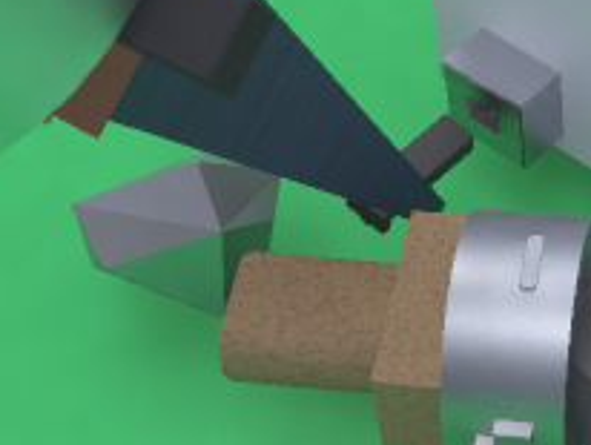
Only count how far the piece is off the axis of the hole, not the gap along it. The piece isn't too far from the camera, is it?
Yes, it is.
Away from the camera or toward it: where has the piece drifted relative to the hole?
Away from it
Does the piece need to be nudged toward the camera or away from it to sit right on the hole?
Toward it
